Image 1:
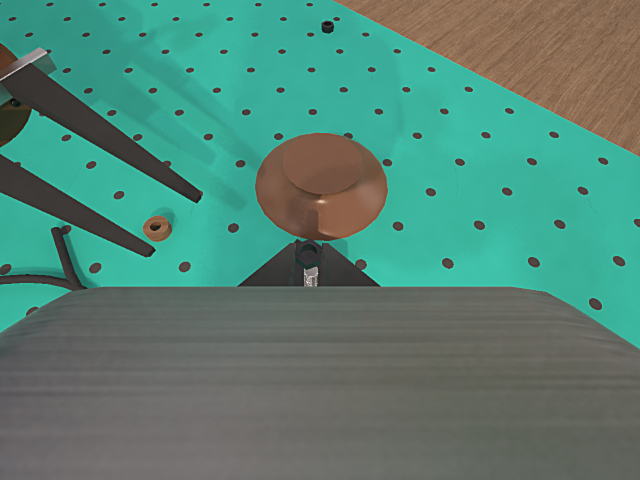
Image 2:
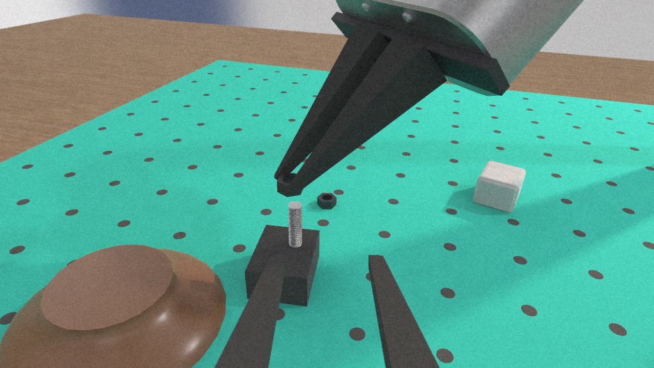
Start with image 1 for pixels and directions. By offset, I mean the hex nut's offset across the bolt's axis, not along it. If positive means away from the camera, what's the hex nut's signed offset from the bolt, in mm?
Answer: +2.9 mm

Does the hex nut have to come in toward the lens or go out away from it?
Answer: in

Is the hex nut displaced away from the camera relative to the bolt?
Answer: Yes

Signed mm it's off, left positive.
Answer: 1.3 mm
